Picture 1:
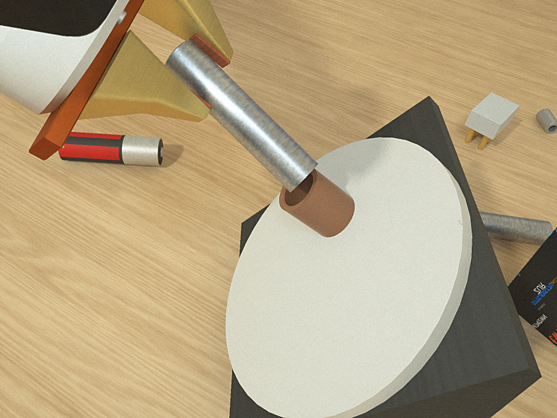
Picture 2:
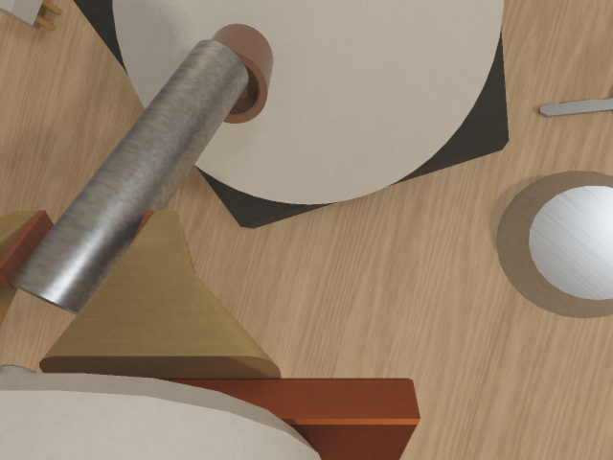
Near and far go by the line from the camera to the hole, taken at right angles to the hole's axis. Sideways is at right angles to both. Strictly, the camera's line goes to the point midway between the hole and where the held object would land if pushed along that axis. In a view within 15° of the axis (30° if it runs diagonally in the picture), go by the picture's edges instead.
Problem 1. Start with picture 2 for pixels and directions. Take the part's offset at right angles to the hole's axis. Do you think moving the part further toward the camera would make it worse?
Yes

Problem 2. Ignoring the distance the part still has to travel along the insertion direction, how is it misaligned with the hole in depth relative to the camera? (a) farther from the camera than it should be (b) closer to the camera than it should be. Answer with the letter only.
b

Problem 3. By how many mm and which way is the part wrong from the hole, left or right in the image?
4.6 mm left

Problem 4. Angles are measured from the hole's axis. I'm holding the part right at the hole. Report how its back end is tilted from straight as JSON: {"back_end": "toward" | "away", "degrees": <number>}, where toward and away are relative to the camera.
{"back_end": "away", "degrees": 30.1}

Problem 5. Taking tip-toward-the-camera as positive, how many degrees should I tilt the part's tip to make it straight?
-30.1 degrees

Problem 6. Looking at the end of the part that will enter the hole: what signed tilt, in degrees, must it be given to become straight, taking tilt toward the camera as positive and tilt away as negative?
-30.1°

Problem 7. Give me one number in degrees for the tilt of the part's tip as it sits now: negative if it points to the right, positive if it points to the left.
-10.7°

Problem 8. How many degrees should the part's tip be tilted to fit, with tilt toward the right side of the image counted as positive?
-10.7°
